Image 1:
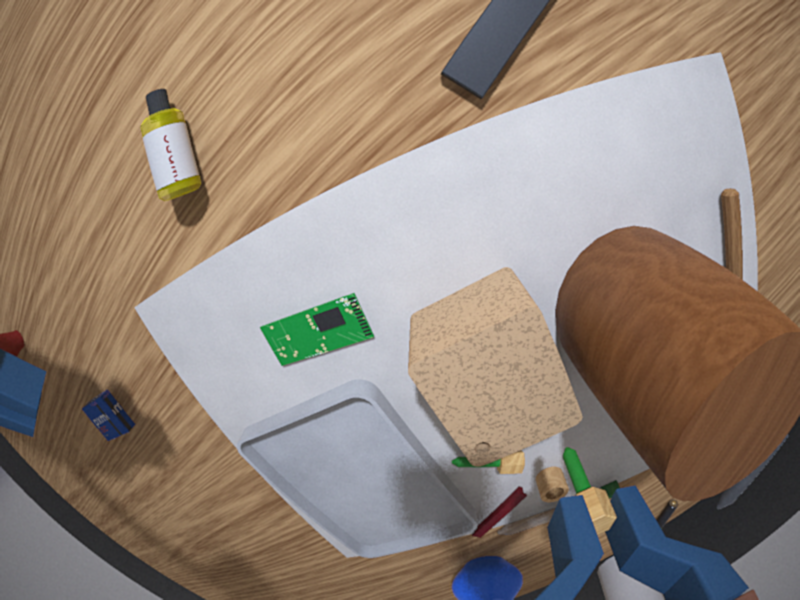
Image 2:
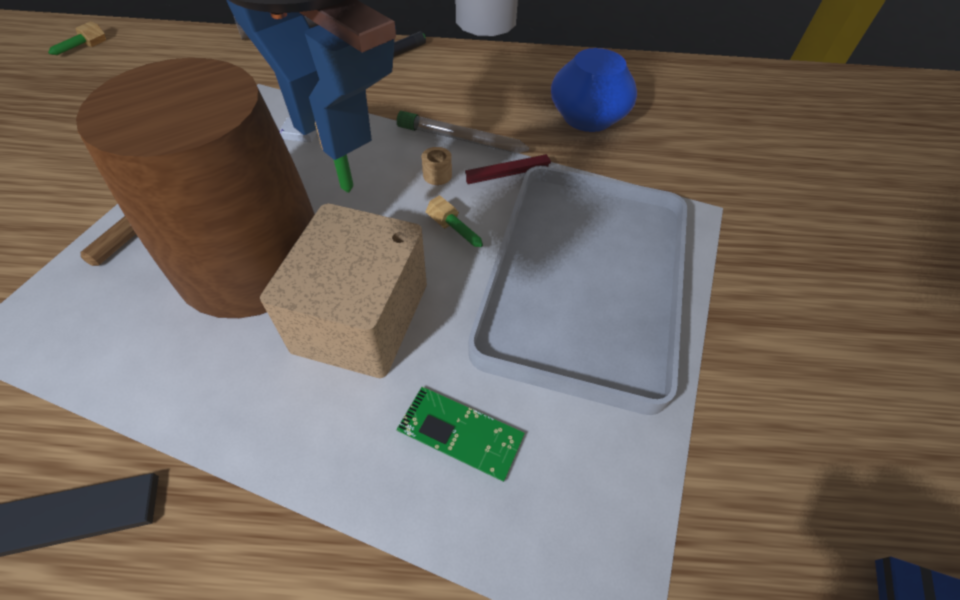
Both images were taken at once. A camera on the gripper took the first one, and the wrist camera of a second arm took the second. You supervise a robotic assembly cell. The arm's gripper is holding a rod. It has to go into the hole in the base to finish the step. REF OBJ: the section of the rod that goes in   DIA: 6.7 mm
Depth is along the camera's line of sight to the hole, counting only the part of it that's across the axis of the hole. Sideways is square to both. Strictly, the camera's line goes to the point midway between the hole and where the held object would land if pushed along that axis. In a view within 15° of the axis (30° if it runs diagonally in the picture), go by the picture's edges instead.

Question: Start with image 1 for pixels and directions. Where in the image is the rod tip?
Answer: (566, 448)
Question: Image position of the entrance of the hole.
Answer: (482, 447)
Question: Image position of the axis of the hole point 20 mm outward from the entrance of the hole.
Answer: (488, 481)
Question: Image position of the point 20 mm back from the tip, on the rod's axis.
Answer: (580, 481)
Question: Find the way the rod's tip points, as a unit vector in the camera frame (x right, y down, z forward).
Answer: [0.03, -0.39, 0.92]
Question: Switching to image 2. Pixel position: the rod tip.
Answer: (348, 191)
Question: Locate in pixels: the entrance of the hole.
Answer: (399, 237)
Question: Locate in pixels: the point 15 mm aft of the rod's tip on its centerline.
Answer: (342, 168)
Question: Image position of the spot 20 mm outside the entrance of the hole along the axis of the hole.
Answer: (395, 207)
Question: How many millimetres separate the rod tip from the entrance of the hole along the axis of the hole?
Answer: 5.3 mm
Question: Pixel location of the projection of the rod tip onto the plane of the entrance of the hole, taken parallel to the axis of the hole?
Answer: (350, 199)
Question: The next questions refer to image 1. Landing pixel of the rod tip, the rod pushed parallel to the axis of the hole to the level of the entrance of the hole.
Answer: (563, 440)
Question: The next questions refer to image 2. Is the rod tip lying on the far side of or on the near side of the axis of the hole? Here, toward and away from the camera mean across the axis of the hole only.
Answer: far side
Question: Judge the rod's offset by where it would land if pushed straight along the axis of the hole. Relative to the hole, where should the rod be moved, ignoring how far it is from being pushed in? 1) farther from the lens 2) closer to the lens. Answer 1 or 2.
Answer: 2
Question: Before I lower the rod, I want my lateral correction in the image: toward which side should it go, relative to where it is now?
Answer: The right.
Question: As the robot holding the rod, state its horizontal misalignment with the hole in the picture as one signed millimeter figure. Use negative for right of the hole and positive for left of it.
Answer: +20.3 mm
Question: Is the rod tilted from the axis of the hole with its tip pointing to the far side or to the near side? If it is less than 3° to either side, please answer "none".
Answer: none
